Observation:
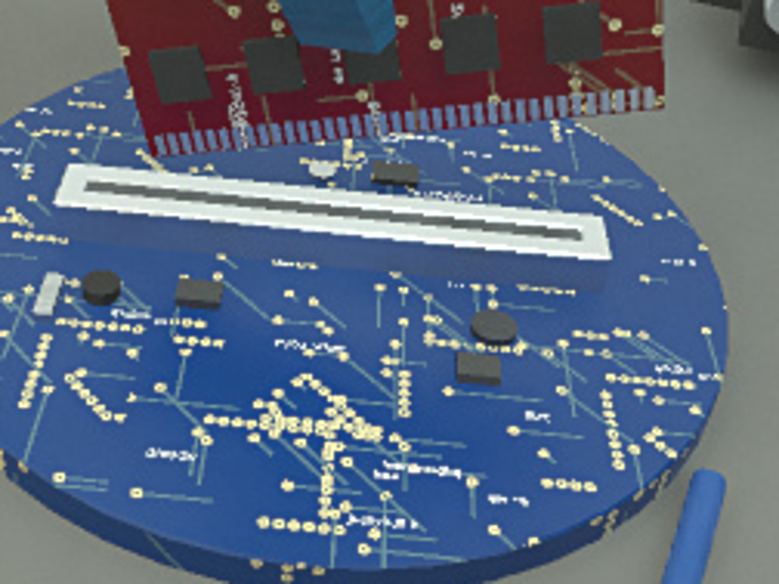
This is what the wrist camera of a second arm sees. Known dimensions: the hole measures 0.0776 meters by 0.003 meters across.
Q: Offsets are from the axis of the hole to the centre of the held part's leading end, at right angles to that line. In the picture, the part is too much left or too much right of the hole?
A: Too much right
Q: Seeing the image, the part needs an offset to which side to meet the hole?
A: The left
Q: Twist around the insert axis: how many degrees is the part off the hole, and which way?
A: 2°, clockwise
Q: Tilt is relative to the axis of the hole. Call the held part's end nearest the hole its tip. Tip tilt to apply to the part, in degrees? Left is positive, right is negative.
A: +14°
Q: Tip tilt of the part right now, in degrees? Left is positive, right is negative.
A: -14°
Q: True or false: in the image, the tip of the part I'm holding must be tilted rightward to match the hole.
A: False
